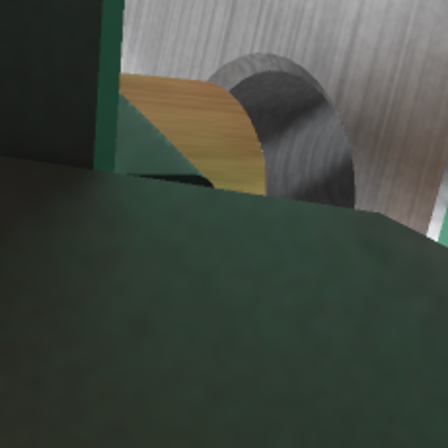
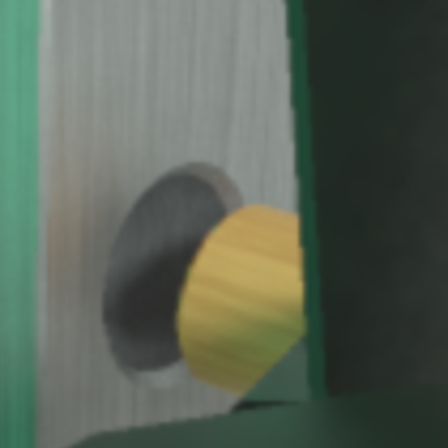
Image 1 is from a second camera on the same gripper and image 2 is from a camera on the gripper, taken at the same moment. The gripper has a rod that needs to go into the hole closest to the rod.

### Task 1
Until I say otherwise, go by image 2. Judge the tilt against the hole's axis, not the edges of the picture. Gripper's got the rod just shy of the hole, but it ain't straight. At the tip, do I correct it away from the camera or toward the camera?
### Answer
Away
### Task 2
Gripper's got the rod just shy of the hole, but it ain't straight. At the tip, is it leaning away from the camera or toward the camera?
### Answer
Toward
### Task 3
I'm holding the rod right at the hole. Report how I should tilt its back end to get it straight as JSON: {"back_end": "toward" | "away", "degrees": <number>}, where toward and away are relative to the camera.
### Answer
{"back_end": "toward", "degrees": 2}
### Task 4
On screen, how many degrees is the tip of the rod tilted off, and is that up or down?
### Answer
2°, up
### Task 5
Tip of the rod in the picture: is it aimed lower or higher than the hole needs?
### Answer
higher
